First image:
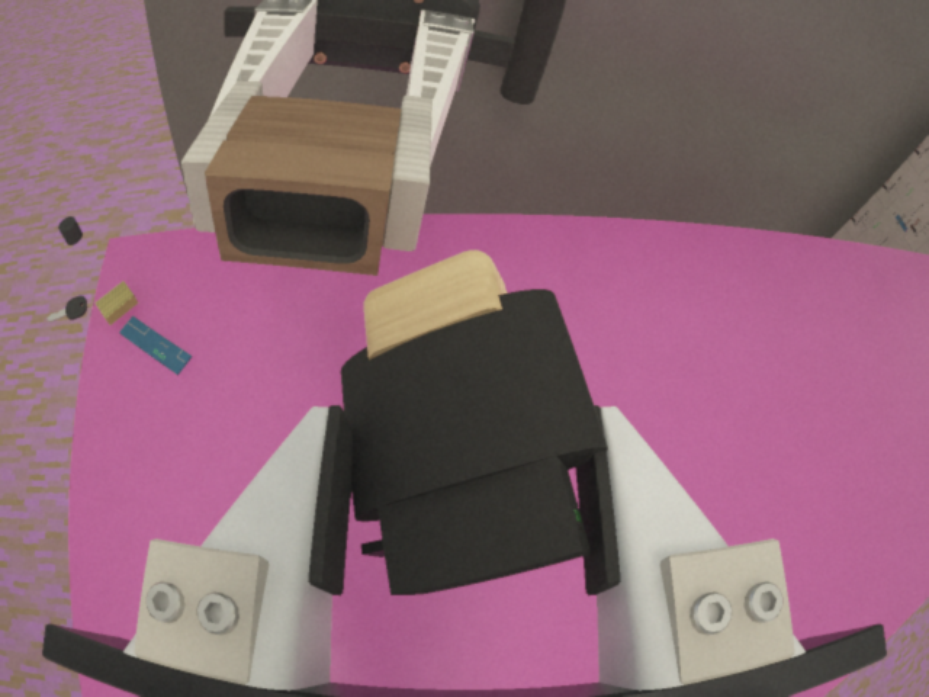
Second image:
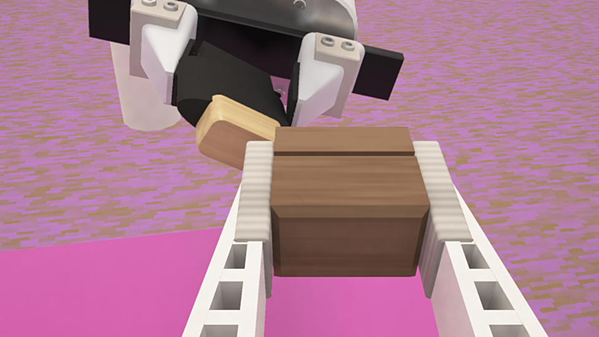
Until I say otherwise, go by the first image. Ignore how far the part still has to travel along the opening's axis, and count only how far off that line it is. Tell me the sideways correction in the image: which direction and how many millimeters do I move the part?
Left, 28.5 mm
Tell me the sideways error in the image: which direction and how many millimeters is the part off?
Right, 28.5 mm
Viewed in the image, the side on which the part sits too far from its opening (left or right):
Right
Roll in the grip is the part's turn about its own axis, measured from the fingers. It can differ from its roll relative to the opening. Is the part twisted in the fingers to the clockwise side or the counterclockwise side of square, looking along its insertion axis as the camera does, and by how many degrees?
the counterclockwise side, 21 degrees
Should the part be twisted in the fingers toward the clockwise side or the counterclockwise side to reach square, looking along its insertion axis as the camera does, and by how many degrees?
the clockwise side, 21 degrees
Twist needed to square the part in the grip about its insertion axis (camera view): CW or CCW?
CW
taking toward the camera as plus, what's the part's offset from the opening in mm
-2.2 mm
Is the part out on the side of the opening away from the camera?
Yes
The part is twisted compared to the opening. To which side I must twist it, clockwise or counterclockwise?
Clockwise
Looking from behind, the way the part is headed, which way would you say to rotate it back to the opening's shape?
Clockwise.
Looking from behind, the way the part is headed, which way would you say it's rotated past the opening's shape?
Counterclockwise.
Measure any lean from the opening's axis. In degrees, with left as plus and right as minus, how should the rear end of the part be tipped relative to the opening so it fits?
+10°
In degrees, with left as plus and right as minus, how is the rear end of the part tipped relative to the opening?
-10°
